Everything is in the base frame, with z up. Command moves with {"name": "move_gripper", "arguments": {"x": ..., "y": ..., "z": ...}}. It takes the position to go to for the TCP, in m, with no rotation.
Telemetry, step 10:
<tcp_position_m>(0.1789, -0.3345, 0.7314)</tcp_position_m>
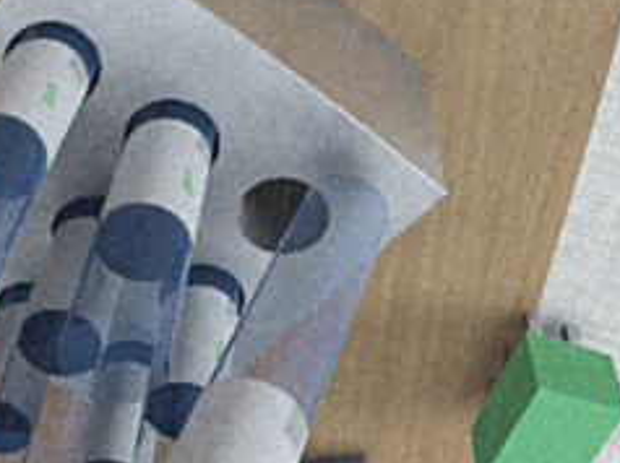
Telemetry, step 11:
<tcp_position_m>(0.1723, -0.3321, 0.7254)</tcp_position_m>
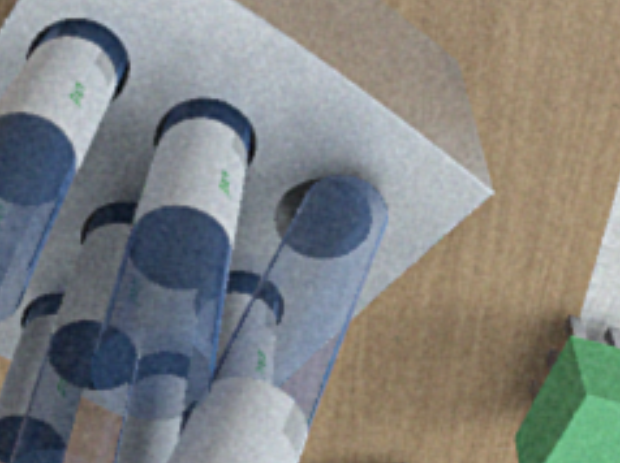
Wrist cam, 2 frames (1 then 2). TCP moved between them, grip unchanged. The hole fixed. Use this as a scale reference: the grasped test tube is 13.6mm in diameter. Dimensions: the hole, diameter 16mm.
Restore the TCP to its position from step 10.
{"name": "move_gripper", "arguments": {"x": 0.1789, "y": -0.3345, "z": 0.7314}}
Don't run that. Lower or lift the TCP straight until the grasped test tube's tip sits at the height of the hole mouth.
{"name": "move_gripper", "arguments": {"x": 0.1723, "y": -0.3321, "z": 0.7219}}
